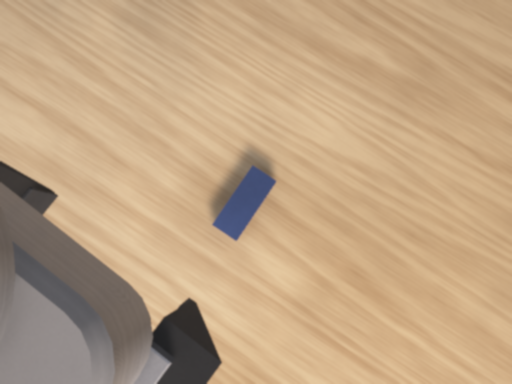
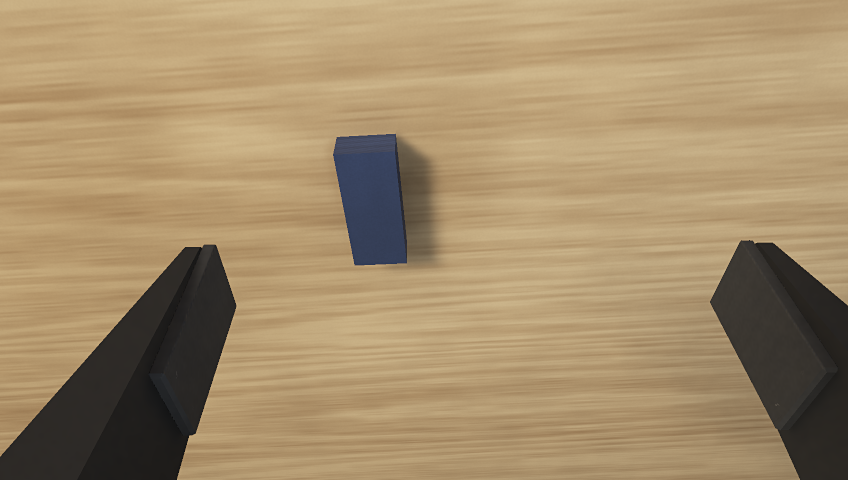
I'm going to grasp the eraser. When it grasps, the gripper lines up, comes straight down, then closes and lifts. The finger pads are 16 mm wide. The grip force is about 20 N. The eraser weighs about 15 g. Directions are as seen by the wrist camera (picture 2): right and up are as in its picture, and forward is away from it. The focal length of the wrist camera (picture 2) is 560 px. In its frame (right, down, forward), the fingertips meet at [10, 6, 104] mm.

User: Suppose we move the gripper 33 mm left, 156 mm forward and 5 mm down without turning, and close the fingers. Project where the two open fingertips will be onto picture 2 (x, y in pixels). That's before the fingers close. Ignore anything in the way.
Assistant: [274, 264] and [472, 262]

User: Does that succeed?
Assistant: Yes

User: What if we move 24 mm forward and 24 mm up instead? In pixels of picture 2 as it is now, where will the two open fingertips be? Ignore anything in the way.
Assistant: [264, 163] and [667, 160]

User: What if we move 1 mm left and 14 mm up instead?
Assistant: [222, 201] and [717, 197]
